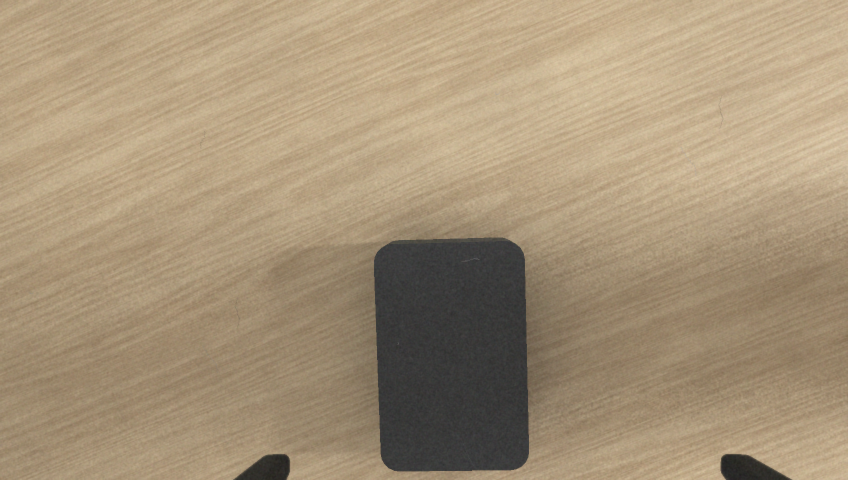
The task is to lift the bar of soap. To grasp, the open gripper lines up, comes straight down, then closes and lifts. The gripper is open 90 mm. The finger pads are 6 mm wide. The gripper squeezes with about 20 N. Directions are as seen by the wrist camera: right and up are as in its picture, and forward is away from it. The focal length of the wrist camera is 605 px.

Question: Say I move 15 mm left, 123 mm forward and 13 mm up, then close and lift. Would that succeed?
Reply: Yes
